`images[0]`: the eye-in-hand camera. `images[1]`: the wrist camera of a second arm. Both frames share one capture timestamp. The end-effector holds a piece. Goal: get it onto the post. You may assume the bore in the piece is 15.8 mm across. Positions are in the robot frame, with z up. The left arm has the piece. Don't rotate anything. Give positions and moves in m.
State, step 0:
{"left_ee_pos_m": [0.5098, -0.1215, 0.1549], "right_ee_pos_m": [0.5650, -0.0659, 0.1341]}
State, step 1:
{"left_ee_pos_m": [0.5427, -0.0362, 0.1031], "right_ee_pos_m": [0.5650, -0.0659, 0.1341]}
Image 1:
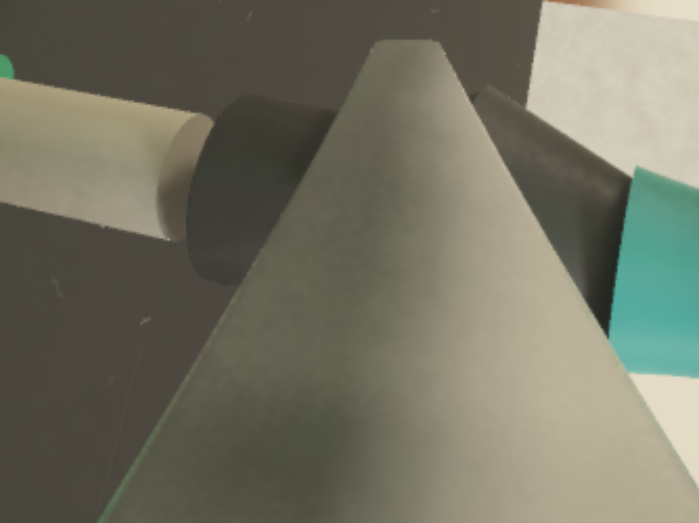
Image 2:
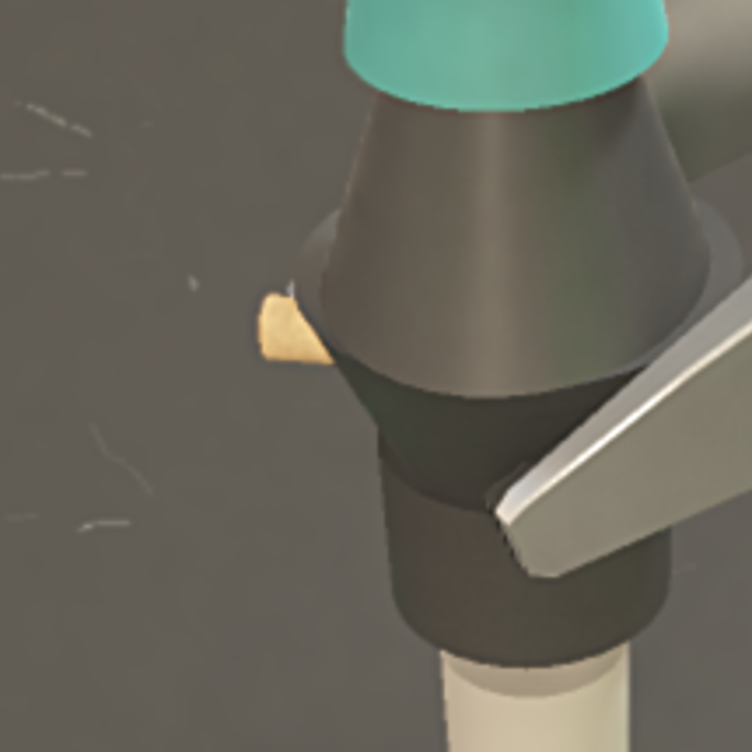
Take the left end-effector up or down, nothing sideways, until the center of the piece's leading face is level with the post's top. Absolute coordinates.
[0.5427, -0.0362, 0.0976]
